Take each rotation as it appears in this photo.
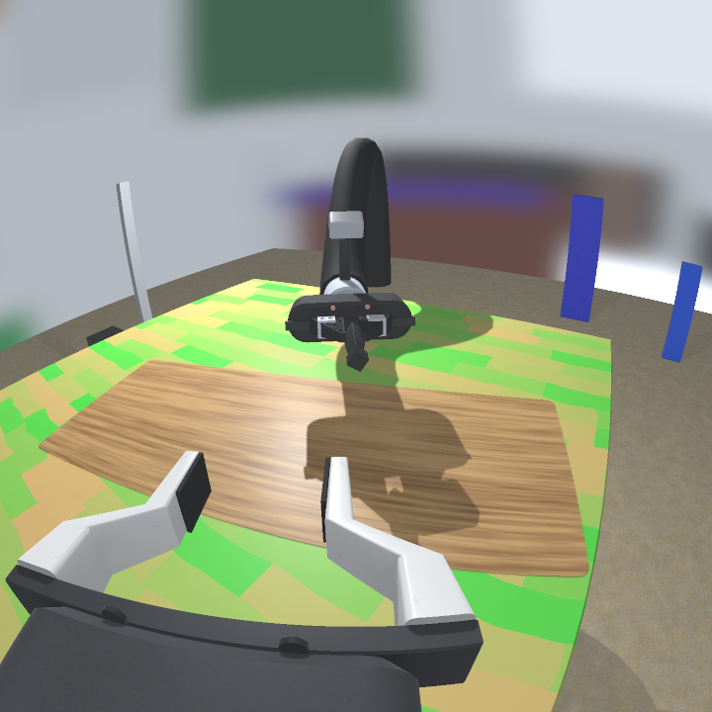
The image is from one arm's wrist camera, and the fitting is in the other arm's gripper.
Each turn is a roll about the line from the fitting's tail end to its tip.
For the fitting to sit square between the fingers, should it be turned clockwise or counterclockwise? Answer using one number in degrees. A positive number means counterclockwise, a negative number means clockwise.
32
